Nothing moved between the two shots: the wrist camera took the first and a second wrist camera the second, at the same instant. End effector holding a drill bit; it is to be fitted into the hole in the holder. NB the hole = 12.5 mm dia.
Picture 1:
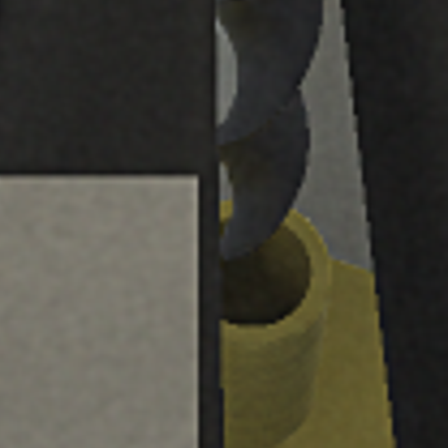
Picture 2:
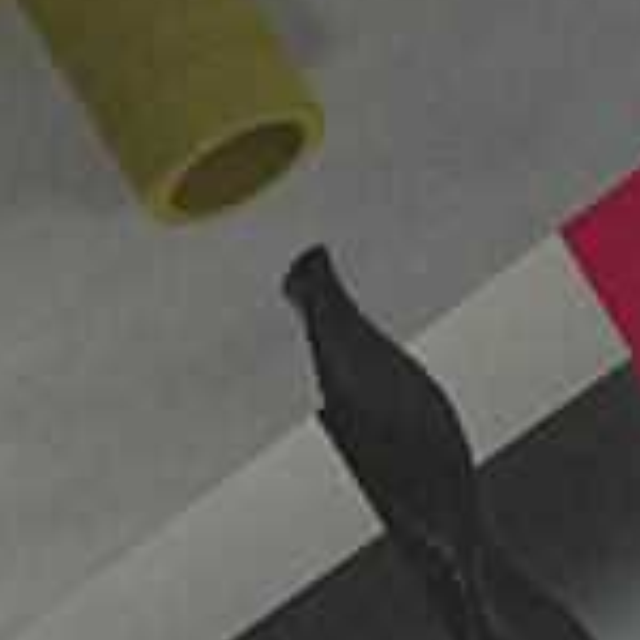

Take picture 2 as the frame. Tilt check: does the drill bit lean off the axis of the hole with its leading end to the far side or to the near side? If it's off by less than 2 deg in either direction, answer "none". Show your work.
If it were straight, the drill bit would be seen about 73° from end-on
It's seen about 73° from end-on
Its back end leans 73 - 73 = 0°
Answer: none
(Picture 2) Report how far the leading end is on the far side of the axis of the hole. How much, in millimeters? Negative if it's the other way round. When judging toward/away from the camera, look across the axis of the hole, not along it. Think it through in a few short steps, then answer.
Picture 2: leading end at [304, 272], hole at [239, 168]
Picture 1: leading end at [253, 224], hole at [250, 269]
Let g be the gap along the axis, d the offset away from picture 2's camera, and s the offset to the right in picture 2
s ≈ 0.1 mm
In picture 2 it looks 9.1 mm out along the axis: 0.94 g + 0.35 d = 9.1
In picture 1 it looks 4.4 mm out along the axis: 0.41 g + 0.89 d + 0.21 s = 4.4
Solving: g = 9.5 mm, d = 0.6 mm
Answer: 0.6
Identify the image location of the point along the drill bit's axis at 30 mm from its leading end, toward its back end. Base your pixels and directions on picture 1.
[262, 69]
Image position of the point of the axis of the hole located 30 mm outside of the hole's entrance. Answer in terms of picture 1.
[258, 127]
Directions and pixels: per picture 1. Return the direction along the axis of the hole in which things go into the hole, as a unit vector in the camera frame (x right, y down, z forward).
[0.00, 0.64, 0.77]
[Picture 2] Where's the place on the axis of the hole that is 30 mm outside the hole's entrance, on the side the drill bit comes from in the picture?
[435, 488]
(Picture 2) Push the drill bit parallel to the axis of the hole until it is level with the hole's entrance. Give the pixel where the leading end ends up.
[241, 169]
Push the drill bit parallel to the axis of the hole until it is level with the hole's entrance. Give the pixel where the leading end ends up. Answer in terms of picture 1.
[250, 265]
